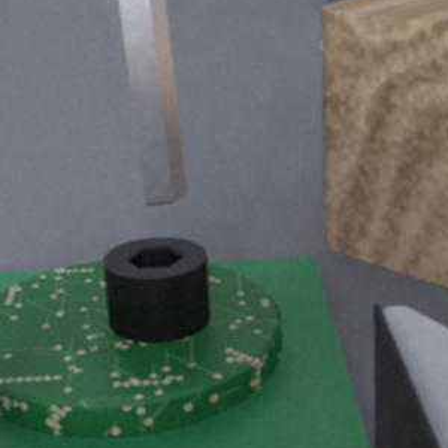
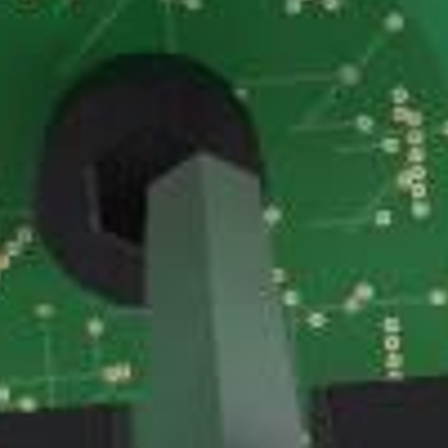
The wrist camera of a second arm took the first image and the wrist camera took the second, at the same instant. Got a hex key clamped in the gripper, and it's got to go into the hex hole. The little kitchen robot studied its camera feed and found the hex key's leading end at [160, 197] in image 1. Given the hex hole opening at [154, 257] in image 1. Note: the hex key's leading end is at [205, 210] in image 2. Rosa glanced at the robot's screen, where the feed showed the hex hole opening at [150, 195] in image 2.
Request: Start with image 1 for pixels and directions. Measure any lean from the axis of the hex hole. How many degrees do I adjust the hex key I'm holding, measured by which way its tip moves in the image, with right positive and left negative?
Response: -3°
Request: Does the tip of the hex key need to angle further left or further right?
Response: Further left
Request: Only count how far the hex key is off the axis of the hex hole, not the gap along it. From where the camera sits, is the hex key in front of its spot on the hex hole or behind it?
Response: in front
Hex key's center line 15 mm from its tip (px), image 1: [146, 89]
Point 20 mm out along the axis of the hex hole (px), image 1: [144, 120]
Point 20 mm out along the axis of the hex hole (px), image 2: [148, 292]
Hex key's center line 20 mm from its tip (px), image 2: [215, 341]
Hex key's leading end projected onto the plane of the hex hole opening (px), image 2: [201, 167]
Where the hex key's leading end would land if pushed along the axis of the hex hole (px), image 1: [165, 265]
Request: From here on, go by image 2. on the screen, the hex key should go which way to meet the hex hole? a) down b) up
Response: a
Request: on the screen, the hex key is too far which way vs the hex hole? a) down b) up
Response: b
